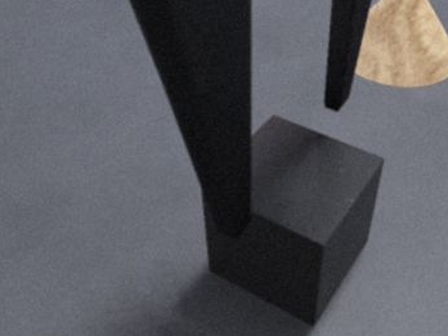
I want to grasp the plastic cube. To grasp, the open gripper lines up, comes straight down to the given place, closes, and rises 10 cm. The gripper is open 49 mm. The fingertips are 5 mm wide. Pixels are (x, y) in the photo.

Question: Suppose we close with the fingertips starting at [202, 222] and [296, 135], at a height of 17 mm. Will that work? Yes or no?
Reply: No
